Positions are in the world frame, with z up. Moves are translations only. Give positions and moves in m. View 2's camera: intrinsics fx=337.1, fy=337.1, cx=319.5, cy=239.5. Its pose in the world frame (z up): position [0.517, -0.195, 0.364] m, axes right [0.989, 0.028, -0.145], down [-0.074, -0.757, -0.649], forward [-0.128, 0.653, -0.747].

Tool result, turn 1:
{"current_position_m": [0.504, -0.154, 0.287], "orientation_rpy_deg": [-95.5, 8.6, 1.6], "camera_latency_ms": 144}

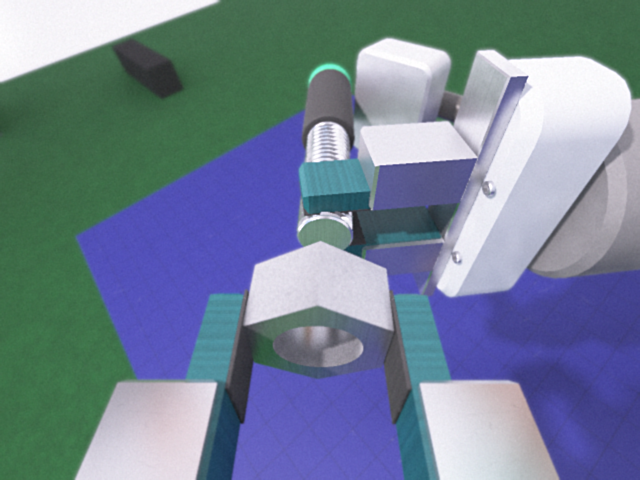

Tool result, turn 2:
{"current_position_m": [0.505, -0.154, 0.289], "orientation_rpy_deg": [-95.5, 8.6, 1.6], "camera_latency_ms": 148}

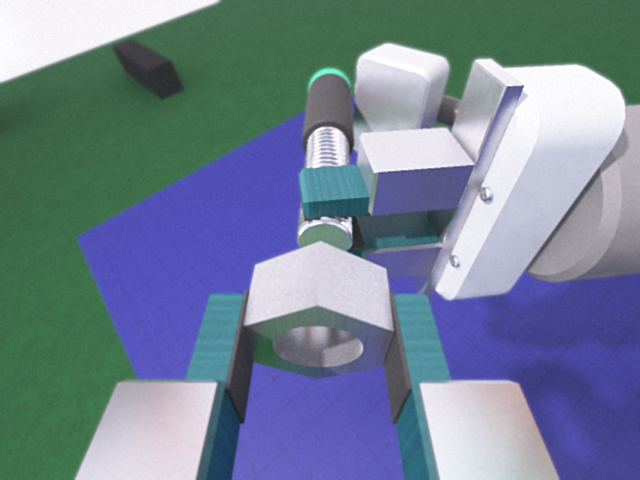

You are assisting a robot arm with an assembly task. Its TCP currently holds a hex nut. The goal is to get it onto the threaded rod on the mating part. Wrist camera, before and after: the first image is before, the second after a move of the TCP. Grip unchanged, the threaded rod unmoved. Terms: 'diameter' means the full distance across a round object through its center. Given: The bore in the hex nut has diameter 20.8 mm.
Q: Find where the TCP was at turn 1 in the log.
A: [0.504, -0.154, 0.287]
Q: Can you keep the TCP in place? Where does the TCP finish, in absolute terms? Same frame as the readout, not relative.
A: [0.505, -0.154, 0.289]
